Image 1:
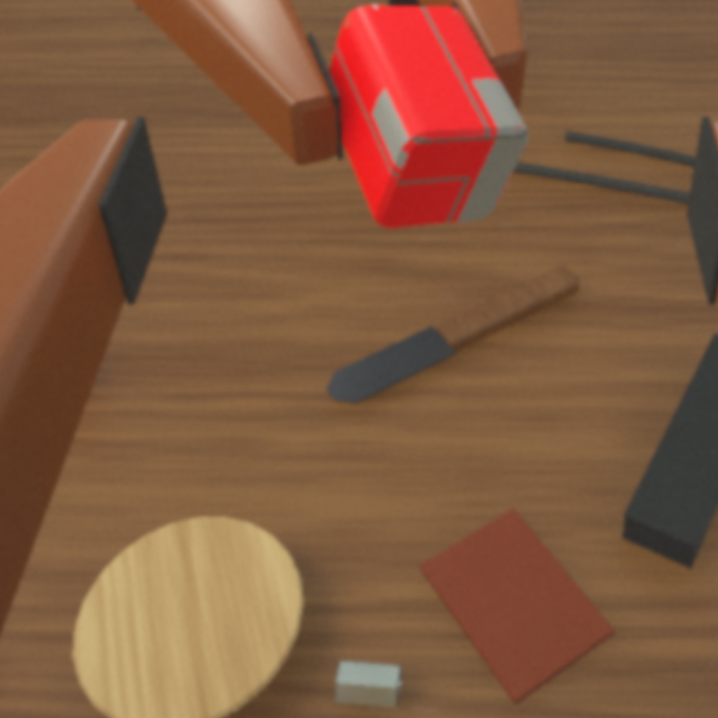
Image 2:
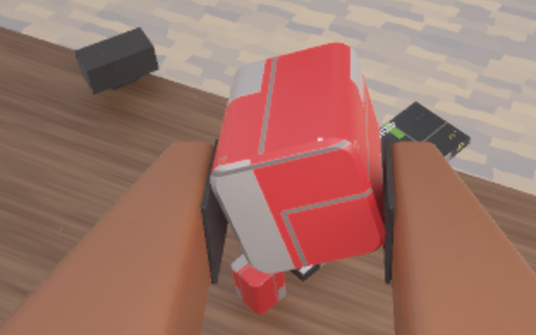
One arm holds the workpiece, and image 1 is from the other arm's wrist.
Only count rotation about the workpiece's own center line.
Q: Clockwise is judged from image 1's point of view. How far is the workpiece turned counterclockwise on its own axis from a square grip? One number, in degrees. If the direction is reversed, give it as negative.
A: -16
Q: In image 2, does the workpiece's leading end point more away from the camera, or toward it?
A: Away
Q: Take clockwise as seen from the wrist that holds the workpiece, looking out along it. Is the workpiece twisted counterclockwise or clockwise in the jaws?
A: Counterclockwise
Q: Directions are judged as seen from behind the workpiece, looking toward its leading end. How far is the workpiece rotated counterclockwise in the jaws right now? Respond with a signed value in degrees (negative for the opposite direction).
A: +16
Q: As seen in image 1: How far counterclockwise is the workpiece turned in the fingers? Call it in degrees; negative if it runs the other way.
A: -16
